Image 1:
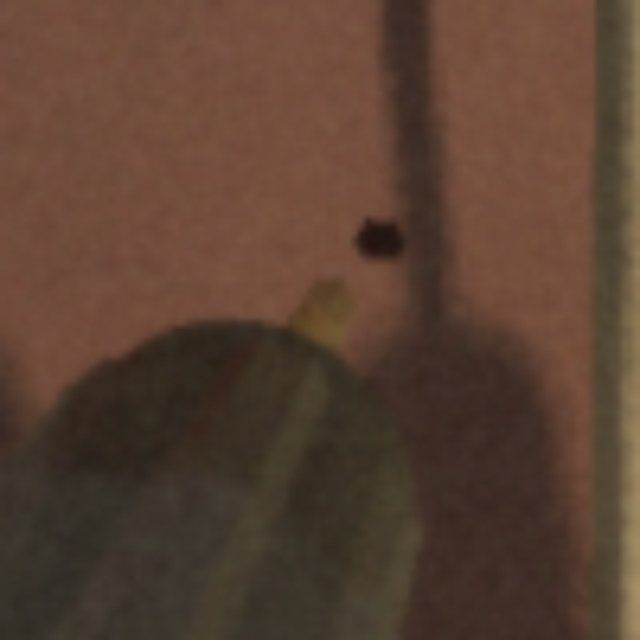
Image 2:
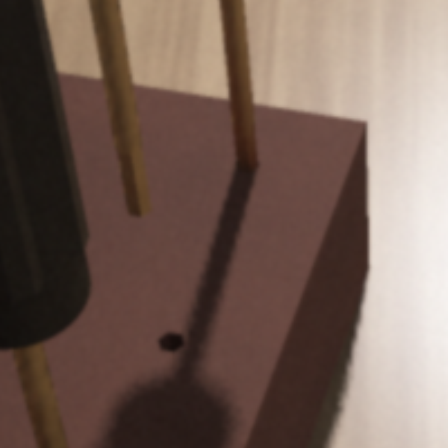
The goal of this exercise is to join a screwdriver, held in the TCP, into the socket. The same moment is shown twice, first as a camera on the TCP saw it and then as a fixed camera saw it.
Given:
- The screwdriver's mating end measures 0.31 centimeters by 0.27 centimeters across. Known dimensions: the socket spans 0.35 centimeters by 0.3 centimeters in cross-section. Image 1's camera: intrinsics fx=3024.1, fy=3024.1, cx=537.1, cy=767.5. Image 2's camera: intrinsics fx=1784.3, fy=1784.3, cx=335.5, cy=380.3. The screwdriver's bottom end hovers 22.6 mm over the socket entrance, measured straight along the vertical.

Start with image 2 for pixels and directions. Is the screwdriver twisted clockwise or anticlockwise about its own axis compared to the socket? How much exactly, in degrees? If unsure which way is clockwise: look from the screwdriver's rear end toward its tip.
Unclear from this view: somewhere between 6 deg clockwise and 22 deg anticlockwise. A closer look or another angle would help.
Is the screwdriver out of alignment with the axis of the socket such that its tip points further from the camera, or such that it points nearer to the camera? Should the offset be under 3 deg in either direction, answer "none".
none
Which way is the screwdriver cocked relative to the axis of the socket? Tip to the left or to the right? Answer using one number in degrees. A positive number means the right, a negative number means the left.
0
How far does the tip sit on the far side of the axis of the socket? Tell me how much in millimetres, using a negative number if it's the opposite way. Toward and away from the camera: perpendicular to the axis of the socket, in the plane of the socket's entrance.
0.5
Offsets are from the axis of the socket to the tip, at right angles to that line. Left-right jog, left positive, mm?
-1.2 mm
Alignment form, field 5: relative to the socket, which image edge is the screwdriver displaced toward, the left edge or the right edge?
Left edge
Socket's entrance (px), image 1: x=380, y=243
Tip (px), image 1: x=329, y=300
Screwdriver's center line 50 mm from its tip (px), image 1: x=228, y=508
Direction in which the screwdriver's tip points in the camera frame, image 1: [0.02, -0.31, 0.95]
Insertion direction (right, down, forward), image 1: [0.02, -0.31, 0.95]
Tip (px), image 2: x=139, y=209
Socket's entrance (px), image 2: x=171, y=342
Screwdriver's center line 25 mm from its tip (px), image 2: x=110, y=35
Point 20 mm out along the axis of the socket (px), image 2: x=153, y=227
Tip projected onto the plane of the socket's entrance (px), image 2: x=160, y=340
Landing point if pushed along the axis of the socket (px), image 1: x=358, y=243
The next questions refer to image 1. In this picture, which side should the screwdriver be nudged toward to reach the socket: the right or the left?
It should be nudged toward the right.
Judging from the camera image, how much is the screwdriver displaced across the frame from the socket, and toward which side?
1.3 mm toward the left
